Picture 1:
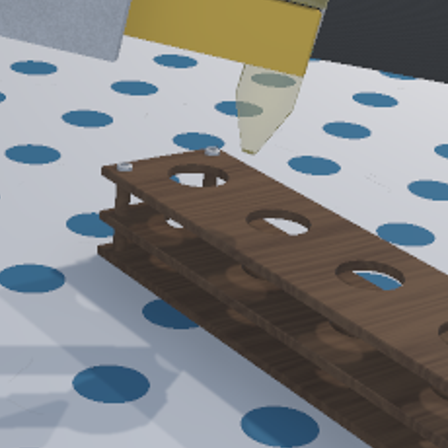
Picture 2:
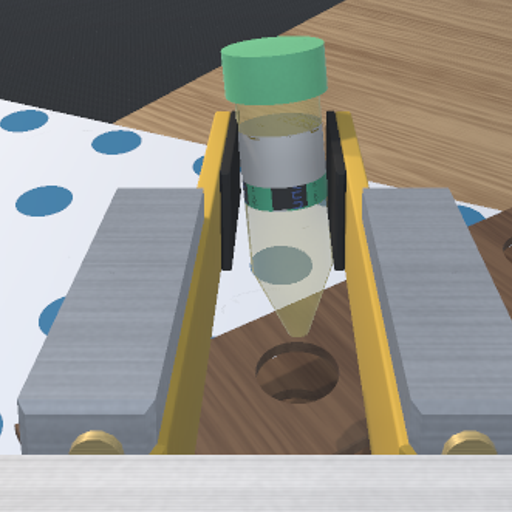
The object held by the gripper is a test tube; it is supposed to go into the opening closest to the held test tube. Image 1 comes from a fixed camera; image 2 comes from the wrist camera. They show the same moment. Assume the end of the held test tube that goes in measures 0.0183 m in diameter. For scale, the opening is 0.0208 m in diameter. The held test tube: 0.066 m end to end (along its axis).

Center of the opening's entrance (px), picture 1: [278, 221]
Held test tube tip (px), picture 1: [248, 151]
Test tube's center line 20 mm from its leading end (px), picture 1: [267, 90]
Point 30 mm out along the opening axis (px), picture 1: [288, 131]
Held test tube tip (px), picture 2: [298, 332]
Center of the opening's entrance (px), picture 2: [297, 371]
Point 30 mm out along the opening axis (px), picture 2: [298, 272]
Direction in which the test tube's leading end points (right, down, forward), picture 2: [0.09, 0.98, 0.19]
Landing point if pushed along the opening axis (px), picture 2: [297, 407]
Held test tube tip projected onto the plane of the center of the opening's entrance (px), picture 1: [241, 219]
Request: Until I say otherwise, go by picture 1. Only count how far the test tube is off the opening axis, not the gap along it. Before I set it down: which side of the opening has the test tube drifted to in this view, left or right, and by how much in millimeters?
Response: Left, 12 millimeters
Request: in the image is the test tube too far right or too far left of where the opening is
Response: too far left
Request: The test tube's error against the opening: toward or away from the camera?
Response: Toward
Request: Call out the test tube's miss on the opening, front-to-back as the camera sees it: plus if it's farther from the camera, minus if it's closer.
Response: -1 mm
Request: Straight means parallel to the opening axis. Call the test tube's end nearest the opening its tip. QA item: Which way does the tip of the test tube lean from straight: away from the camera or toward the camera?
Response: The tip leans 7° toward the camera.
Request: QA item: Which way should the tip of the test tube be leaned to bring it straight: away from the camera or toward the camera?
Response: The tip should be leaned 7° away from the camera.
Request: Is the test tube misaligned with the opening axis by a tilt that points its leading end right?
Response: No
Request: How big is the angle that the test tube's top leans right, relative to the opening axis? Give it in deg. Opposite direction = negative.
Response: +12
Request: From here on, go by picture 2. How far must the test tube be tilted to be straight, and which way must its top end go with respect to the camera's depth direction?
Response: 12 degrees, top end toward the camera
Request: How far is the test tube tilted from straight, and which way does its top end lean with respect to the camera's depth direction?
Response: 12 degrees, top end away from the camera
